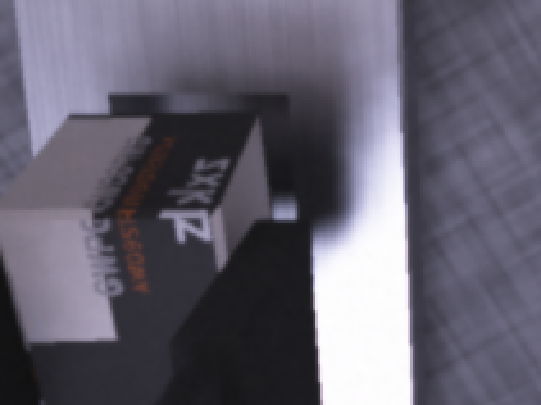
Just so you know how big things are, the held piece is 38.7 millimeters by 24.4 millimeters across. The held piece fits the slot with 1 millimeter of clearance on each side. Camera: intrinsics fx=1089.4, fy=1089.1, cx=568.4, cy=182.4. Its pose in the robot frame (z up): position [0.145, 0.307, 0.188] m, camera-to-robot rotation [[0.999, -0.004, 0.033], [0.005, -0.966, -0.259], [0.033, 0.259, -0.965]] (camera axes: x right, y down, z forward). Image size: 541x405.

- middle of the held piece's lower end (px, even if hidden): (188, 237)
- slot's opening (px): (209, 225)
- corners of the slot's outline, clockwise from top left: (107, 93), (288, 93), (304, 348), (134, 350)
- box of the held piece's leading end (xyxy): [80, 114, 283, 348]
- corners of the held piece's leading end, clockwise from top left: (80, 117), (255, 114), (283, 343), (127, 348)
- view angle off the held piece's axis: 33°
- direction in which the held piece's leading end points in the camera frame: [-0.08, -0.46, 0.89]
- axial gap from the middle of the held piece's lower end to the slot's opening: 13 mm
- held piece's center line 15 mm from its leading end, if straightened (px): (152, 273)
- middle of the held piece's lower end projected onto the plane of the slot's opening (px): (215, 210)
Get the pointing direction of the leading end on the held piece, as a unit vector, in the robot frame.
[-0.05, 0.21, -0.98]
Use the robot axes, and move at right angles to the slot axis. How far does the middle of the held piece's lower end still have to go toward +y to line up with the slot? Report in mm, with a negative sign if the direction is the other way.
-2
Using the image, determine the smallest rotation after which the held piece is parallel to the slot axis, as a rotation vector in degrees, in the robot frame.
[-12, -3, 0]
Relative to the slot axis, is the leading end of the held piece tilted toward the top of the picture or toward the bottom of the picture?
up
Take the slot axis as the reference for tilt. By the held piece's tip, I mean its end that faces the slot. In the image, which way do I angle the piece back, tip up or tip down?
Tip down
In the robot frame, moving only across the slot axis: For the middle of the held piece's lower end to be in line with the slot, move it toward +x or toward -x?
-x
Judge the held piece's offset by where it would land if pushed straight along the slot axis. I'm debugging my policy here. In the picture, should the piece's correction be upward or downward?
Downward
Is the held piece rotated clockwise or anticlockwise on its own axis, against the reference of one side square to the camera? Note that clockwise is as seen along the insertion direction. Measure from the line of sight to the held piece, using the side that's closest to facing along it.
anticlockwise
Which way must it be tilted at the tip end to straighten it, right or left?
right
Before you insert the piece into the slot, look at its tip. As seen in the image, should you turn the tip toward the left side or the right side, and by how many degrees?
The right side, 3 degrees
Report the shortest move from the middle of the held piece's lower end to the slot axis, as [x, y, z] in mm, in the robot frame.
[-1.1, -2.5, 0.0]
